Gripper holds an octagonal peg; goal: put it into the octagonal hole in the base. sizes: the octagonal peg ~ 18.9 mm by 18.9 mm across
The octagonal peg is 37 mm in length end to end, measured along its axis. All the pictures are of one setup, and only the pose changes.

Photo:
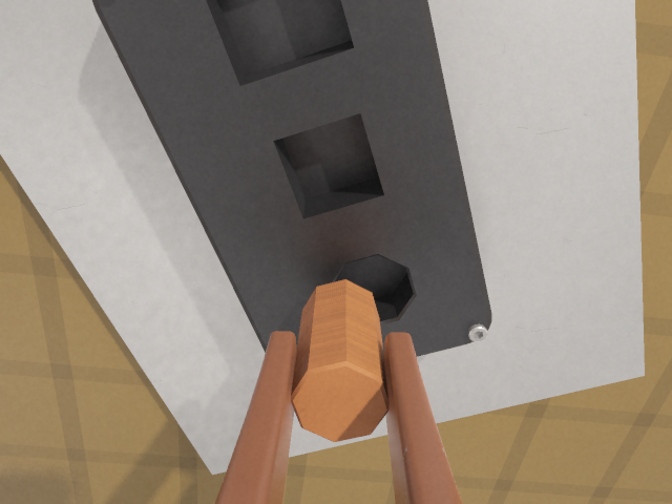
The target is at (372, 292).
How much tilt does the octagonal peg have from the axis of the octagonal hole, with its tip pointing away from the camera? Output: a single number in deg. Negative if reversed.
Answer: 6

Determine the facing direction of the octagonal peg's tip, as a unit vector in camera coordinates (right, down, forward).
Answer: [0.01, -0.39, 0.92]

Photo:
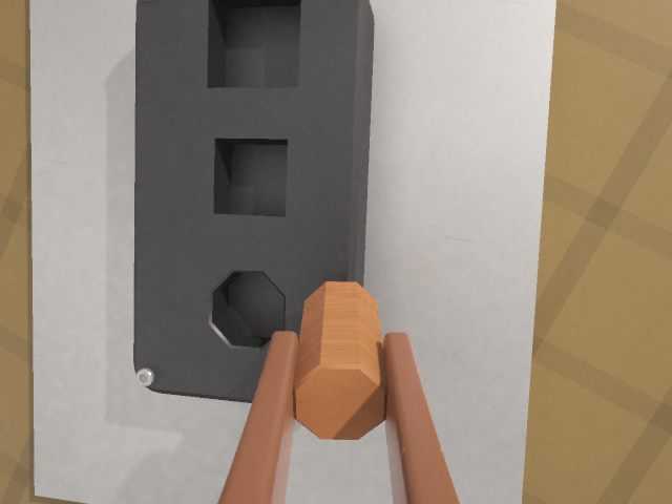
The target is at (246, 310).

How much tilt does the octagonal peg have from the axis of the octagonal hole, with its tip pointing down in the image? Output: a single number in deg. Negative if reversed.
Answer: -19

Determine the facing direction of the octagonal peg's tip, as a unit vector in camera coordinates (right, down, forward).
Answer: [0.01, -0.39, 0.92]

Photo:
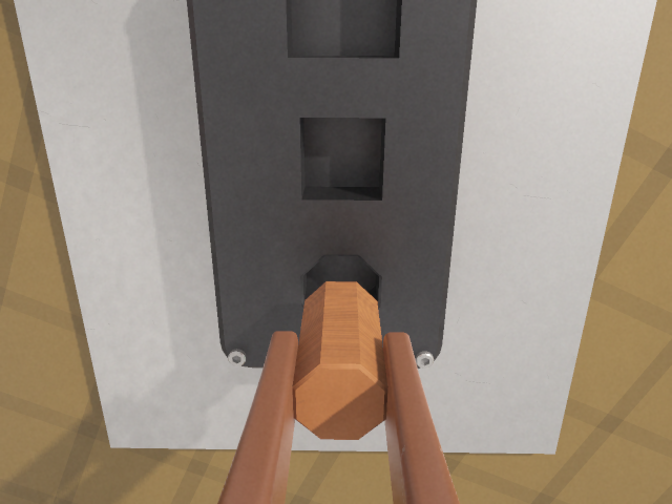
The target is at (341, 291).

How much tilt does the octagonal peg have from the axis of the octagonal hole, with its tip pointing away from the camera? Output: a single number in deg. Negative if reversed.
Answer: 0

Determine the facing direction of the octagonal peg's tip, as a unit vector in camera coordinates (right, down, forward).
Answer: [0.01, -0.39, 0.92]

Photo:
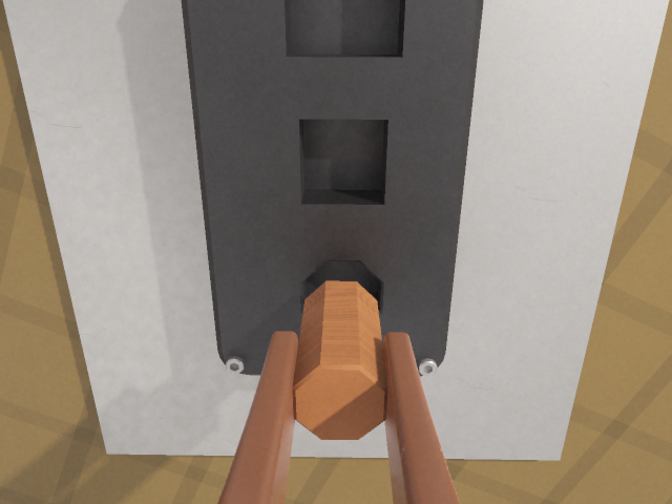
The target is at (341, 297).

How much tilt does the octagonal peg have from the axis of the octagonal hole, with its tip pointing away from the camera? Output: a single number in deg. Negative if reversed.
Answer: 0

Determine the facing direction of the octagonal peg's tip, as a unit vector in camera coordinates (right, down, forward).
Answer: [0.01, -0.40, 0.92]

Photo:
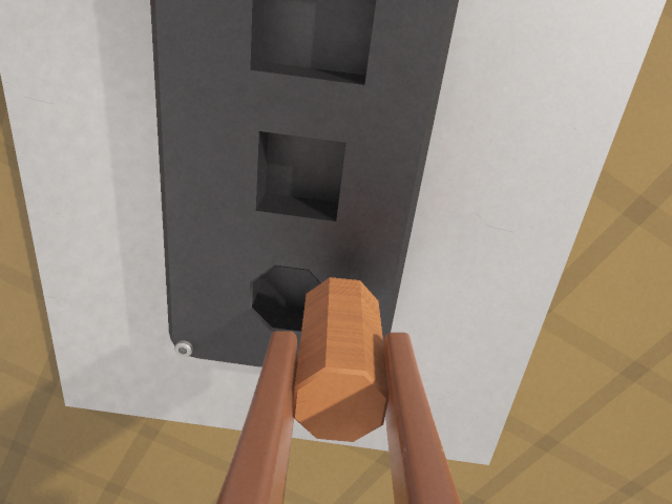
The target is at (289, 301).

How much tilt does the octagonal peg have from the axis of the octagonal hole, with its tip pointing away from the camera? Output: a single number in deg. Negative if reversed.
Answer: 3

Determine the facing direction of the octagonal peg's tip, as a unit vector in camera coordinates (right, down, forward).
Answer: [0.01, -0.44, 0.90]

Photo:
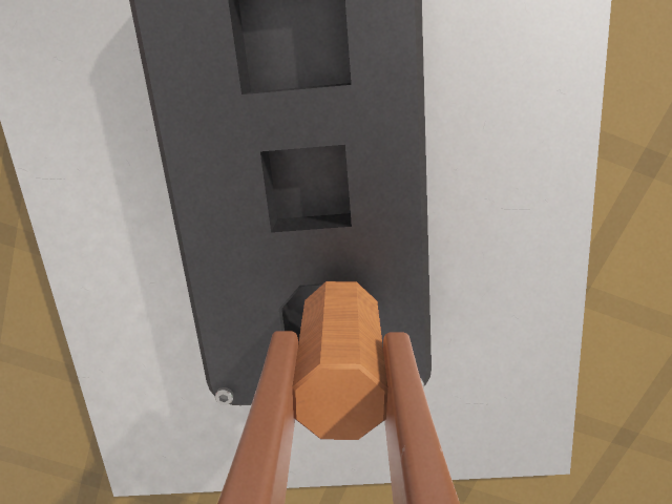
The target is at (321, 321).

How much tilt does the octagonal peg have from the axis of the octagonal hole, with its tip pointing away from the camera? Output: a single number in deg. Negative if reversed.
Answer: -3

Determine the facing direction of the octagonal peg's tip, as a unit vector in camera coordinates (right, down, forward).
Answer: [0.01, -0.39, 0.92]

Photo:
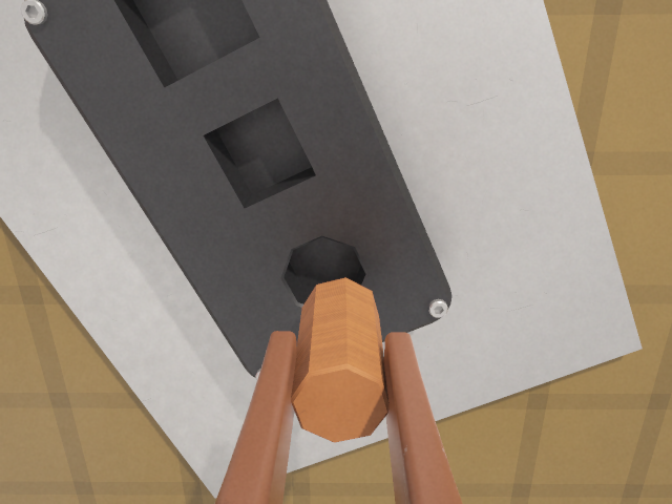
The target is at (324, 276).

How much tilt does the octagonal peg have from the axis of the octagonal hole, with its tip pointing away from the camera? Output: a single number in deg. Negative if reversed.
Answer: -2

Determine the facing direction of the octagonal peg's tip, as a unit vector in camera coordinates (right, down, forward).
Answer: [0.01, -0.42, 0.91]
